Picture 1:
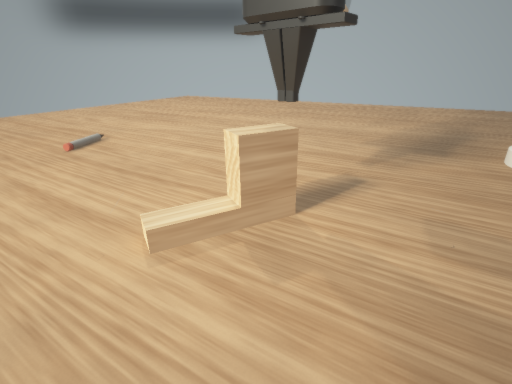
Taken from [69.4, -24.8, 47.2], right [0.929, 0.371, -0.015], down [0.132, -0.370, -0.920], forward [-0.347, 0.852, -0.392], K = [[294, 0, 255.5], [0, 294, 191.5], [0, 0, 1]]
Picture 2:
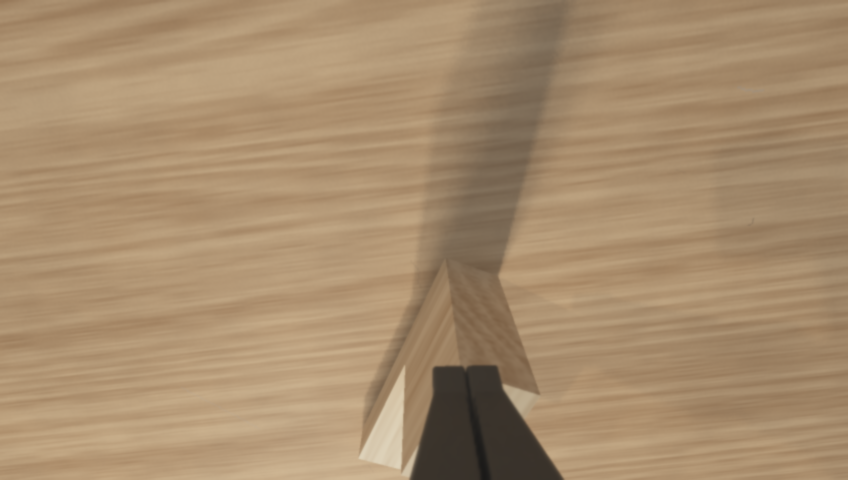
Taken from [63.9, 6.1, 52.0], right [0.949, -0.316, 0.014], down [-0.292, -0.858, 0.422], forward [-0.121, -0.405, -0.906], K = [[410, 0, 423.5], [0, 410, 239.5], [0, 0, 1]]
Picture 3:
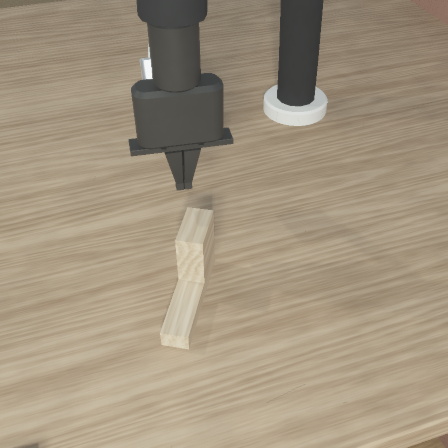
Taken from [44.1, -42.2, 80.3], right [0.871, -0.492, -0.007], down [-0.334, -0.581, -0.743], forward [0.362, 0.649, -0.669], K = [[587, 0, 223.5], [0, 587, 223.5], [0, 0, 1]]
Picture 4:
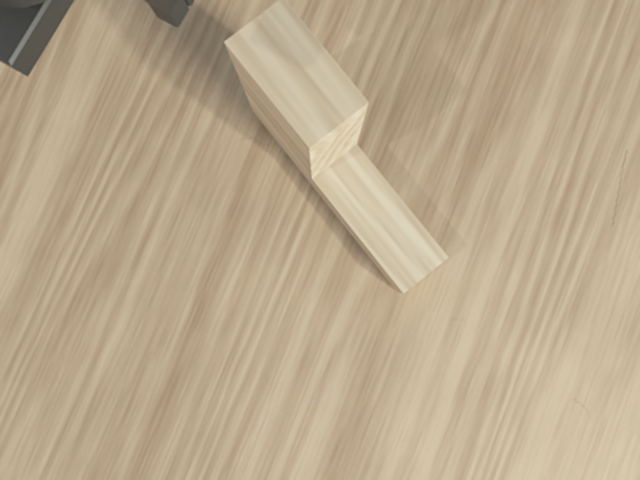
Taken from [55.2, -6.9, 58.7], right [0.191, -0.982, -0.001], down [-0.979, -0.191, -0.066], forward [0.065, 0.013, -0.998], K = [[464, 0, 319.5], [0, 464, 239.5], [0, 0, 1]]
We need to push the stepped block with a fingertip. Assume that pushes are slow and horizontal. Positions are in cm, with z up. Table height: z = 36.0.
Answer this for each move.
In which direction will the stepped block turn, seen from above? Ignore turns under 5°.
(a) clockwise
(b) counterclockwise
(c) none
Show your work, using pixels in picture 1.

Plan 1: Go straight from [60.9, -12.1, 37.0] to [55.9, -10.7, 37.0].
Center of mass: [244, 186]
Path: [204, 250] to [154, 225]
Looking along the push, its line passes 6.0 cm left of the center of mass.
Pushing on the left turns it clockwise.
Answer: a
